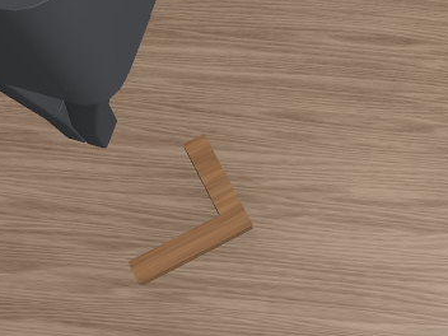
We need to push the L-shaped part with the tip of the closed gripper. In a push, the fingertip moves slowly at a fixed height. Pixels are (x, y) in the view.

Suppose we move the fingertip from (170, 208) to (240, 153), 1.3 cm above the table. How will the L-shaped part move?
It slides, and turns clockwise by about 25° (seen from above).
